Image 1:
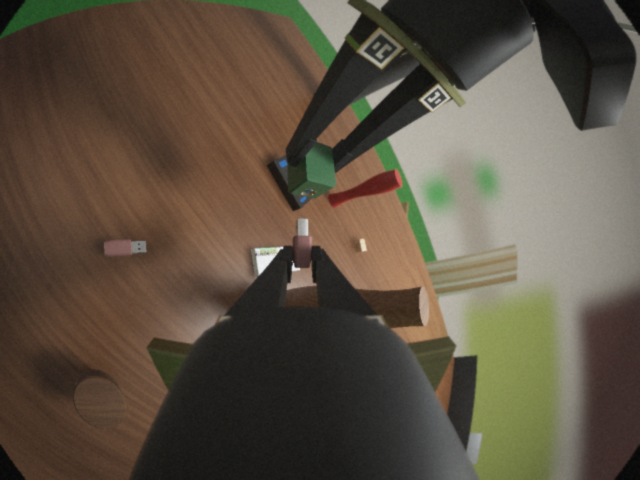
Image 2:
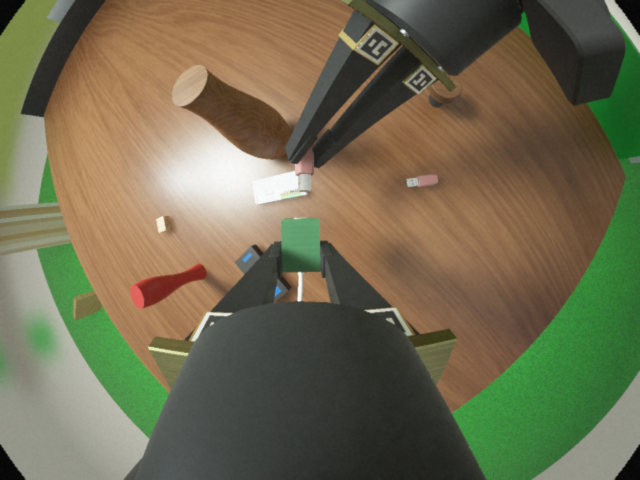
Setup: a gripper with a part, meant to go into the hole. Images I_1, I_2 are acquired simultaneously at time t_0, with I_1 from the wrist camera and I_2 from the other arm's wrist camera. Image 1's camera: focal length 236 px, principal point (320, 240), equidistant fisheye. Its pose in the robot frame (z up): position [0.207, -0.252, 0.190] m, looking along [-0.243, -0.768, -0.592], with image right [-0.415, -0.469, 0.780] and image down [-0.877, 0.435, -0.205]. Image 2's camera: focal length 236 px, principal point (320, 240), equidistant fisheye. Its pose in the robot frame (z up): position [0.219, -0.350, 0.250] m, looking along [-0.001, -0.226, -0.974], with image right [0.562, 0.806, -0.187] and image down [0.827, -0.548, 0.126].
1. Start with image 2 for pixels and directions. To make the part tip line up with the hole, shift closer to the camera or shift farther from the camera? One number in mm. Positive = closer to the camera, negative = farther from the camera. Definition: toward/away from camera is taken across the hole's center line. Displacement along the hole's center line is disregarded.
+6.1
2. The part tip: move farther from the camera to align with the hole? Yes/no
no
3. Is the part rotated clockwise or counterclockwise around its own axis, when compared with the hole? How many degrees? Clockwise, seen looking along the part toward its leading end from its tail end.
Unclear from this view: probably between 4° clockwise and 27° counterclockwise. I'd look again from closer, or from another side.
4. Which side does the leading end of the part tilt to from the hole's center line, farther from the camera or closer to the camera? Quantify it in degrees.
6° closer
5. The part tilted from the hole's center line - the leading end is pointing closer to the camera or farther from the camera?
closer
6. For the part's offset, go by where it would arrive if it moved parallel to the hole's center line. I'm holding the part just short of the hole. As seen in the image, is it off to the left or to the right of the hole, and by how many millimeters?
To the right, 3.3 mm
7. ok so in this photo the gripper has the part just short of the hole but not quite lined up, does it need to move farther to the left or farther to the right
farther to the left
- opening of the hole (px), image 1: (309, 192)
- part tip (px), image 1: (301, 219)
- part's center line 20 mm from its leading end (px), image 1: (301, 248)
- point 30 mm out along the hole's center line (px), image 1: (311, 233)
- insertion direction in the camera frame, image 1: [-0.08, -0.97, 0.23]
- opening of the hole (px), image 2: (299, 218)
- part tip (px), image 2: (304, 191)
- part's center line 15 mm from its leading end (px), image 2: (304, 171)
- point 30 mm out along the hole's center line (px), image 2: (299, 174)
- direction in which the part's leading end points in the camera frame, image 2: [0.00, 1.00, 0.03]
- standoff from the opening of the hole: 18.6 mm
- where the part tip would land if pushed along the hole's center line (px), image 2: (304, 217)
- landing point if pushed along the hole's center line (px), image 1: (300, 195)
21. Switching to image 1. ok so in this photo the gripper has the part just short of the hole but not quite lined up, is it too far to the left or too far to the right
too far to the left
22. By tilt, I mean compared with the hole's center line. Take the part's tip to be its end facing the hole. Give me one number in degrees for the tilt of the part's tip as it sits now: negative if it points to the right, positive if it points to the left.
-4°
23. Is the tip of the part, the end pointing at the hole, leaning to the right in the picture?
Yes
